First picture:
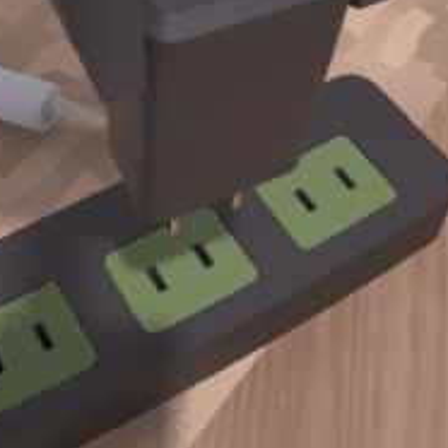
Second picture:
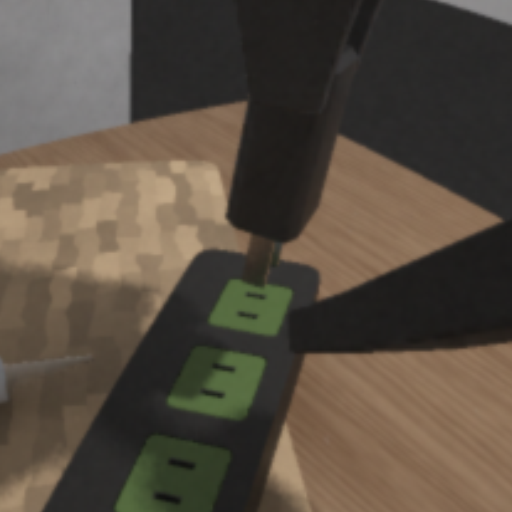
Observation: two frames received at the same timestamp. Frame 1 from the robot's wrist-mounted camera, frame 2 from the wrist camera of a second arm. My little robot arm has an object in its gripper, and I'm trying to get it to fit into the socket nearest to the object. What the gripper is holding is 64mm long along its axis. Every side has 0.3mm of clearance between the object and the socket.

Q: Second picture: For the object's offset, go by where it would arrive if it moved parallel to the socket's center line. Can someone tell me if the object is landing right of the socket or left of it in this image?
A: It's landing right of it.
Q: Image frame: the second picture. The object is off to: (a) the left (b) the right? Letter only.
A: b
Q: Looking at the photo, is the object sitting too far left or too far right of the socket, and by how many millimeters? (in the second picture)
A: Too far right, 10.9 mm
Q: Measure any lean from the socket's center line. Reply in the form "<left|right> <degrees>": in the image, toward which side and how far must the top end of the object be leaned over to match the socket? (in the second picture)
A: left 7
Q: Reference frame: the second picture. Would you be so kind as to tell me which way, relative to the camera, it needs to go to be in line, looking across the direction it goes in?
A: Away from the camera
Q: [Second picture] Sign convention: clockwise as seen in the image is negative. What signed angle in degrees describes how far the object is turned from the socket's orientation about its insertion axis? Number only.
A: -4
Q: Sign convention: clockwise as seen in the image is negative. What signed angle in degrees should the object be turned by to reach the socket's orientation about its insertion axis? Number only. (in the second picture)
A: 4
